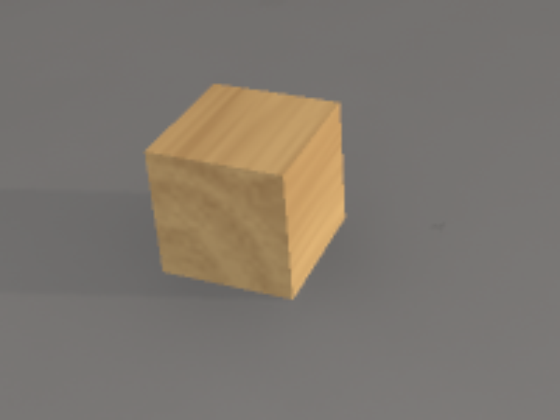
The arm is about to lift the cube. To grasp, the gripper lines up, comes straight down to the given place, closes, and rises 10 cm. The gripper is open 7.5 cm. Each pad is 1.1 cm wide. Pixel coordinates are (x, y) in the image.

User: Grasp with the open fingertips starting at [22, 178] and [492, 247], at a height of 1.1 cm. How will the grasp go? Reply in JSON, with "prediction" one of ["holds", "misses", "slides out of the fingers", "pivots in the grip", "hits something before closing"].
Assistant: {"prediction": "holds"}
